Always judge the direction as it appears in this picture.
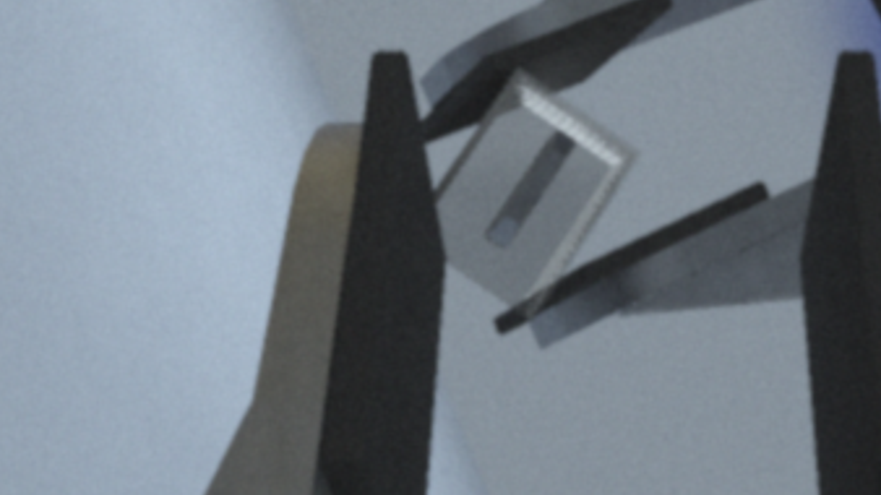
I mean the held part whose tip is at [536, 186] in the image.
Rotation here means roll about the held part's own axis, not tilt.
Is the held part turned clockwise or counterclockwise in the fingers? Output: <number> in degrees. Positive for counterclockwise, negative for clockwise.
31
